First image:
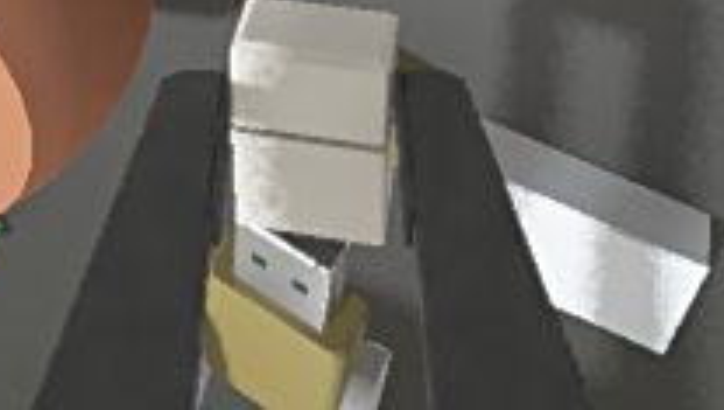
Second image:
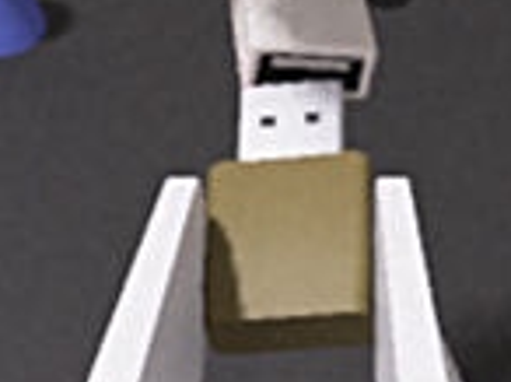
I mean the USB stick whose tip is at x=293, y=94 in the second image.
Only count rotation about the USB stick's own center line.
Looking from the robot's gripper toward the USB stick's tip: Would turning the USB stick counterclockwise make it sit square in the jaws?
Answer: No

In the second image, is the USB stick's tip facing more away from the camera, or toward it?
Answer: Away

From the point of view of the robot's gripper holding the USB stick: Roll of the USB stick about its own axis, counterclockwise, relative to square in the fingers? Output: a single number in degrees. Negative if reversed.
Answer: +8

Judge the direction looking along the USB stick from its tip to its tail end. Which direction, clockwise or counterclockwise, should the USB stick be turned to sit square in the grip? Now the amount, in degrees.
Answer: 8 degrees counterclockwise
